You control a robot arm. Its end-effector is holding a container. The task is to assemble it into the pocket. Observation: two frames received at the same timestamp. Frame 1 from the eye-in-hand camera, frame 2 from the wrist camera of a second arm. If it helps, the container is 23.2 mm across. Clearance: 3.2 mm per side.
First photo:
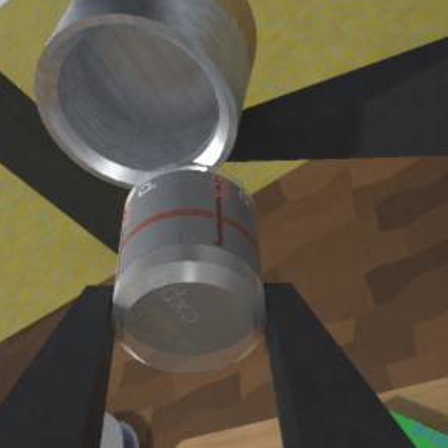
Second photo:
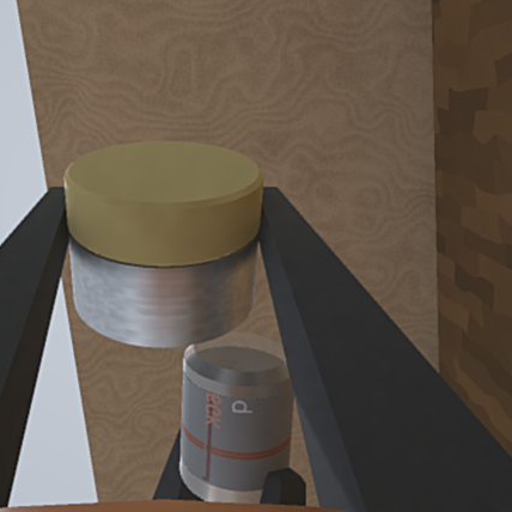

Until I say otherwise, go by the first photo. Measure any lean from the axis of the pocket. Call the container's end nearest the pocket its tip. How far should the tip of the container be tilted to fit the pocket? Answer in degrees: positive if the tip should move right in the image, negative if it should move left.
+8°

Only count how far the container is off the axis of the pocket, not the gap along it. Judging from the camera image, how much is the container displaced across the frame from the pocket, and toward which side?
15 mm toward the right

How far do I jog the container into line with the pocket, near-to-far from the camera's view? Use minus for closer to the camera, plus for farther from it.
-7 mm

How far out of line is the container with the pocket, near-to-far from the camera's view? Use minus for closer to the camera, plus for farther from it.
+7 mm

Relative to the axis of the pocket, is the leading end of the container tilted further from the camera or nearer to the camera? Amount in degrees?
Further, 11°

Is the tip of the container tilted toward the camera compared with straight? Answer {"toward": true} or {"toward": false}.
{"toward": false}

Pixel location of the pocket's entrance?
(135, 113)

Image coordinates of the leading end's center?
(190, 212)

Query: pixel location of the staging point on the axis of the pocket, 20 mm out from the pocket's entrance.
(105, 188)

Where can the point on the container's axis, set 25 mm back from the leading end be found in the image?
(189, 308)

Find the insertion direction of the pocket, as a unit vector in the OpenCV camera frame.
[0.17, -0.78, 0.61]

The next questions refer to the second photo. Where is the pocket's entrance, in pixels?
(163, 291)

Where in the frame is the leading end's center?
(239, 349)

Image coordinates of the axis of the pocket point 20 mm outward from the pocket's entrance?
(163, 368)

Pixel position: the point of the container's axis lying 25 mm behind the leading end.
(234, 458)

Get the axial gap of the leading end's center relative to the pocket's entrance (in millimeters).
12 mm

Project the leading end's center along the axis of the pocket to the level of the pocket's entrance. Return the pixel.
(243, 302)

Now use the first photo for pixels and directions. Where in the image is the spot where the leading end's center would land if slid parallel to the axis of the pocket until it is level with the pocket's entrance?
(201, 170)

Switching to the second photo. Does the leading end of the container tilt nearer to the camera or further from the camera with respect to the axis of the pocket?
Further

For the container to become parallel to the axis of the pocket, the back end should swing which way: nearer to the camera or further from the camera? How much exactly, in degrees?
Further, 14°
